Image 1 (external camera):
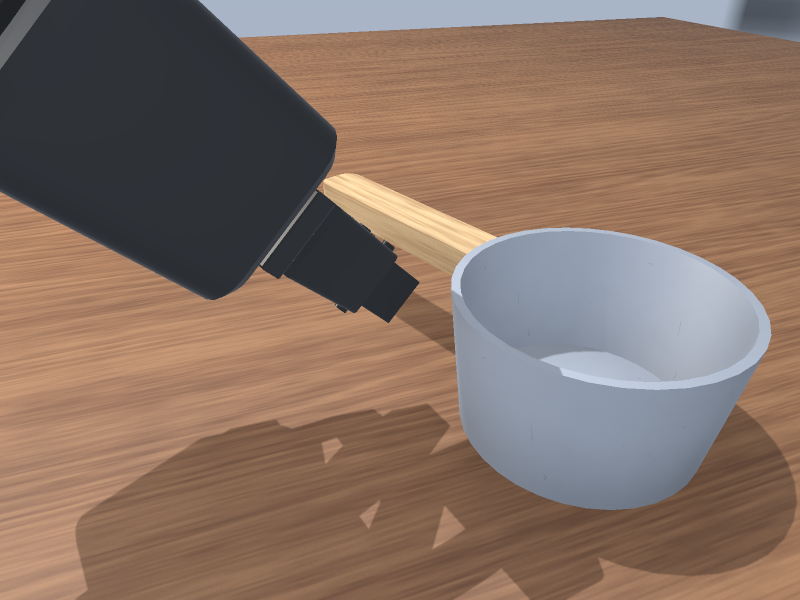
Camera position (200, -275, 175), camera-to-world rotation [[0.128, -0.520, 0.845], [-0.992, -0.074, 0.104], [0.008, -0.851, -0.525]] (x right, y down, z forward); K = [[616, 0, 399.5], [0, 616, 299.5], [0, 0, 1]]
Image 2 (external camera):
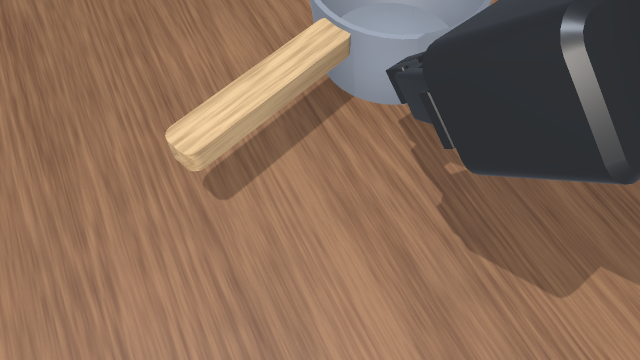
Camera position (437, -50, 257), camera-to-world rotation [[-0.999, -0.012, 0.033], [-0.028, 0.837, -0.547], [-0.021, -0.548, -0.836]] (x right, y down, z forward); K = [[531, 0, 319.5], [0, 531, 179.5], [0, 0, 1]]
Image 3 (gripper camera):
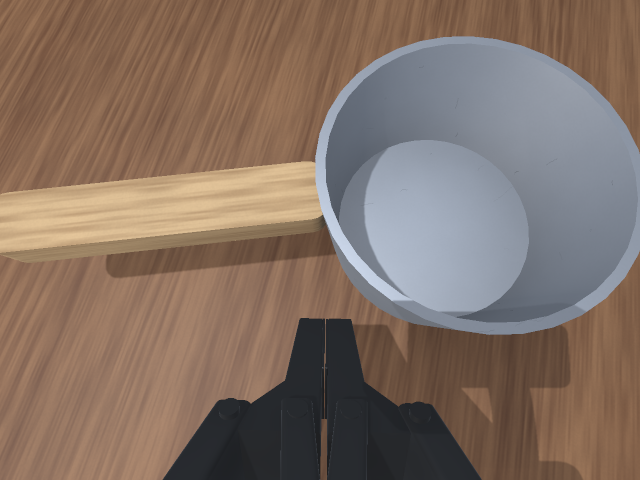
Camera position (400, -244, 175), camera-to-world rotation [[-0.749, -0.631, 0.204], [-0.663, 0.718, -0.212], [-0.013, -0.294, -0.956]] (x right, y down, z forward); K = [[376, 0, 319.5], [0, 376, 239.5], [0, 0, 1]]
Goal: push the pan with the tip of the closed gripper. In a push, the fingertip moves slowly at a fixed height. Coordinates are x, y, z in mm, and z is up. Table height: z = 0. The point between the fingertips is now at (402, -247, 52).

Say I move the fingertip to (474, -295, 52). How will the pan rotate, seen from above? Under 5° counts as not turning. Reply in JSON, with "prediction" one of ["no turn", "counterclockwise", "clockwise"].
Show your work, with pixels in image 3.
The push goes from (325, 343) to (267, 117).
In image 3, it goes mostly up.
The center of mass is at (426, 208). Projected to the push's height, it's at (446, 179).
The push's line passes left of the center of mass.
Pushing up, left of the center of mass, turns it clockwise.
Answer: {"prediction": "clockwise"}
